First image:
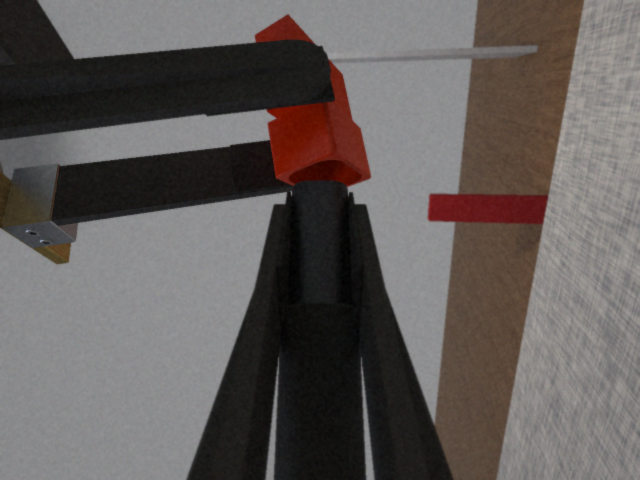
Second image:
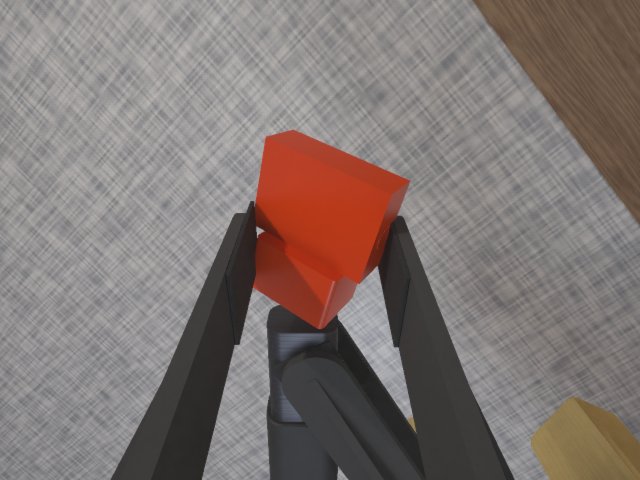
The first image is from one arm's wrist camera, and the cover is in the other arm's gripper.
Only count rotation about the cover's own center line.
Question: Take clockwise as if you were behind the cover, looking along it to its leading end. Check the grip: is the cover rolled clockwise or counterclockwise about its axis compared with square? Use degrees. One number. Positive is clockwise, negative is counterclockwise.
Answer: 32
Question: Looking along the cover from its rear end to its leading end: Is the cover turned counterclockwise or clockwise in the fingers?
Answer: Clockwise
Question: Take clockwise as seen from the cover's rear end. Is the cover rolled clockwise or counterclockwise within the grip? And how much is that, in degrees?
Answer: Clockwise, 32 degrees
